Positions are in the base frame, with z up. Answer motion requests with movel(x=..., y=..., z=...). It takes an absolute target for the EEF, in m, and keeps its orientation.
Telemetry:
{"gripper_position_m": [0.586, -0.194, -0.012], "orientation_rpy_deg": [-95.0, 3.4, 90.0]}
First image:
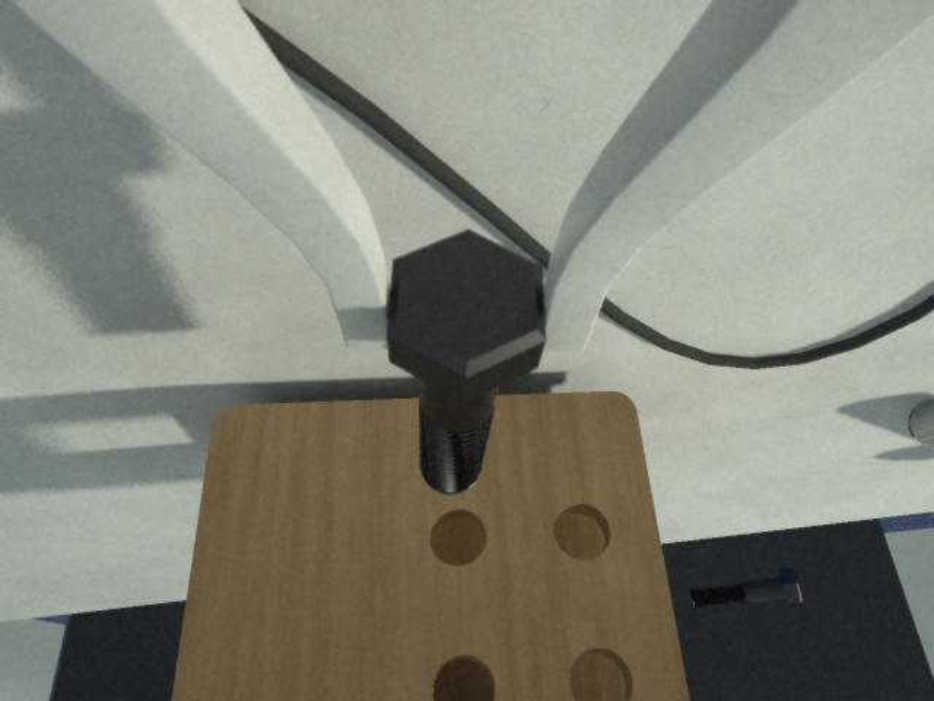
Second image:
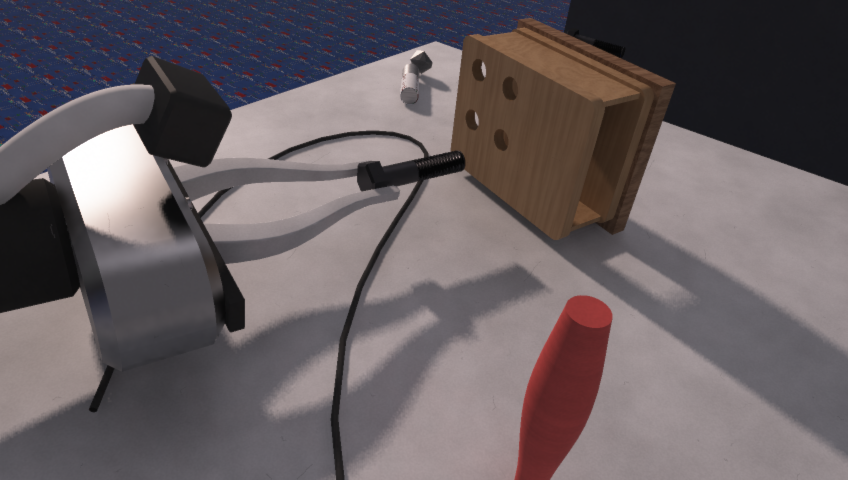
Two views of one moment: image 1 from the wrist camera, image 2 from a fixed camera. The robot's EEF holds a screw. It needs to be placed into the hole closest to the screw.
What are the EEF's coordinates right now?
[0.586, -0.194, -0.012]

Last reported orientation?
[-95.0, 3.4, 90.0]
